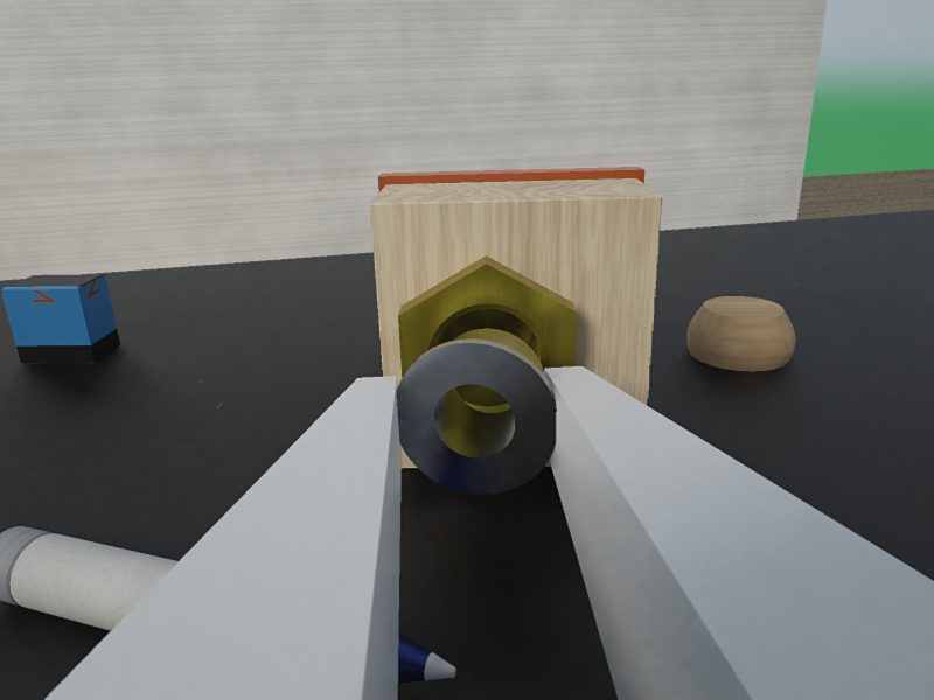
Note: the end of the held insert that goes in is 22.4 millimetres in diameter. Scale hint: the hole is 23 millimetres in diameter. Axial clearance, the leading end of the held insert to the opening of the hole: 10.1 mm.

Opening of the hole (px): (487, 361)
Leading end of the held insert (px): (489, 380)
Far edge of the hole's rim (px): (488, 409)
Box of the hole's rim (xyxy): [435, 311, 540, 409]
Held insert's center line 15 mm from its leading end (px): (477, 412)
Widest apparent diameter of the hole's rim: 106 px
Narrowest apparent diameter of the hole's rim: 97 px
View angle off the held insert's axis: 25°
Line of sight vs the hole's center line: 22°
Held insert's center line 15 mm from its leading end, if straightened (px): (490, 413)
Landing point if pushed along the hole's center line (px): (489, 361)

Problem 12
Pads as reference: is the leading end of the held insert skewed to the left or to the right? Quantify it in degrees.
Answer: Right, 14°

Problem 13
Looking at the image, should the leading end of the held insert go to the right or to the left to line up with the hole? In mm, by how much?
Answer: Left, 0.3 mm

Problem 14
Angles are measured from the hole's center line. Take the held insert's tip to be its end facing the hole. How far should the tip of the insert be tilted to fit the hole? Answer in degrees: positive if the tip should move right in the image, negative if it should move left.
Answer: -9°

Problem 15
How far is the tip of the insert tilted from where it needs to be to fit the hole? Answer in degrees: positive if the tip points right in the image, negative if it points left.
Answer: +9°
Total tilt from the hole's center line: 9°
